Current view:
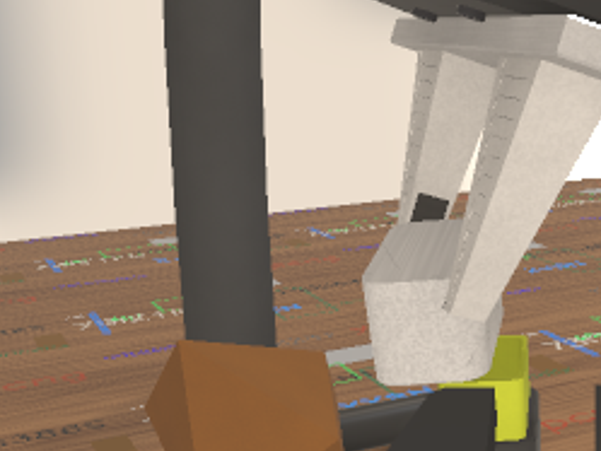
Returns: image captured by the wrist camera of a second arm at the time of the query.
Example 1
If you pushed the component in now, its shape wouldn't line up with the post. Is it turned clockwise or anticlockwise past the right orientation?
It's turned clockwise past it.

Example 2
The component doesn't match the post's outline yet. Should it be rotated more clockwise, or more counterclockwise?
It should be rotated more counterclockwise.

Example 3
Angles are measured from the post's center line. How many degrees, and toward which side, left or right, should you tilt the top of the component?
4 degrees, right

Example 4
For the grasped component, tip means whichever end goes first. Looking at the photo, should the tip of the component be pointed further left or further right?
It should be pointed further left.

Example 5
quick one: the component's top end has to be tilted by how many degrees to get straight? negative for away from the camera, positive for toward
-7°

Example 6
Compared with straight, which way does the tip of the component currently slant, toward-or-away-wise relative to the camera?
Away from the camera

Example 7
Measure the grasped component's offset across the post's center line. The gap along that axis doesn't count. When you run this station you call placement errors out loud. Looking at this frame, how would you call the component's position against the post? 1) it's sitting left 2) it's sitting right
1

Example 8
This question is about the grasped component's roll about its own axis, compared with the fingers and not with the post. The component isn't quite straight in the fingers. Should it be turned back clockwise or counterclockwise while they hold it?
It should be turned back counterclockwise, 23 degrees.
